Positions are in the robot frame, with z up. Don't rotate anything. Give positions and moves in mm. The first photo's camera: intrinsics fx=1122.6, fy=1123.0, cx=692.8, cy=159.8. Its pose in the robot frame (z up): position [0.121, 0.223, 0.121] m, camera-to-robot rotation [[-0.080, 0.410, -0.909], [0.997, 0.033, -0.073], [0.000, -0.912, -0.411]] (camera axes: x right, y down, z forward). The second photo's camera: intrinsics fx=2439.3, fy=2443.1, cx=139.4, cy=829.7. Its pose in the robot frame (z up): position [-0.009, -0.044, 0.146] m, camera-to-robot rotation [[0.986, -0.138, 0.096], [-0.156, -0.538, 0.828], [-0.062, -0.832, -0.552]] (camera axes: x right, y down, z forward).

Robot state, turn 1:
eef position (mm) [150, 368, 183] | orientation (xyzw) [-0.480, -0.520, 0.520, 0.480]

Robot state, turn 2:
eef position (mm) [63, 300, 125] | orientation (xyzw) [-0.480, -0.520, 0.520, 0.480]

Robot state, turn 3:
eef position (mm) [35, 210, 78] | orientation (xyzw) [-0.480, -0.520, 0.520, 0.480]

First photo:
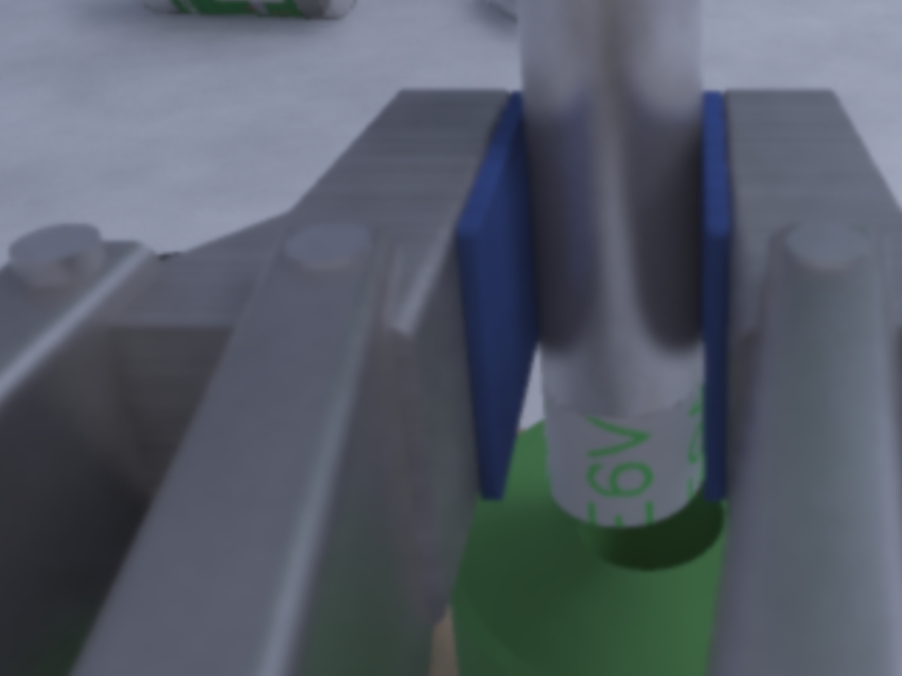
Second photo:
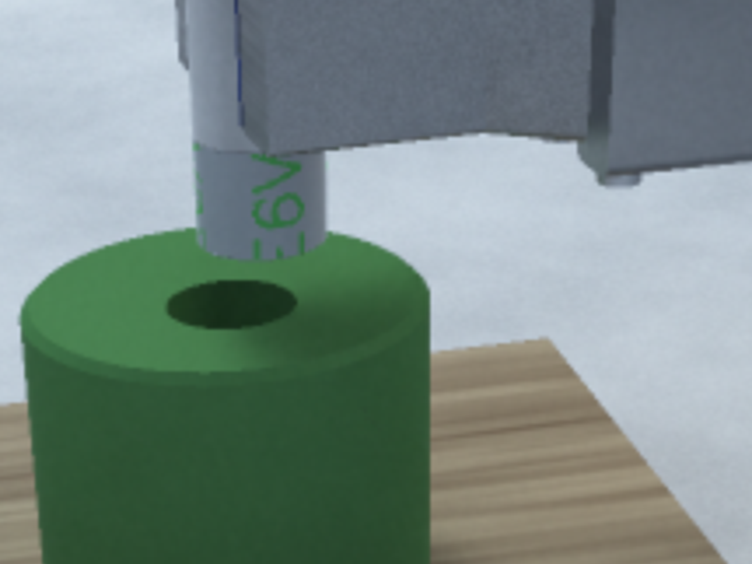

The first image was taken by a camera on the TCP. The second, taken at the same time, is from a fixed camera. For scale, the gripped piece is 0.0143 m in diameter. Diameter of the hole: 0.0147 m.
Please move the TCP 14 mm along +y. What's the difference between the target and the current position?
[0, 14, 0]

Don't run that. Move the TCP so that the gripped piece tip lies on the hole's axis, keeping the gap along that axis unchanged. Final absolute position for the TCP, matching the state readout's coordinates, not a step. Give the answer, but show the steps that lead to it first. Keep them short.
Now at [35, 210, 78]
Move by [-3, 2, 0]
x: 35 - 3 = 32
y: 210 + 2 = 212
z: 78 + 0 = 78
Answer: [32, 212, 78]

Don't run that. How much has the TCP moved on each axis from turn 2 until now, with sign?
[-28, -90, -47]
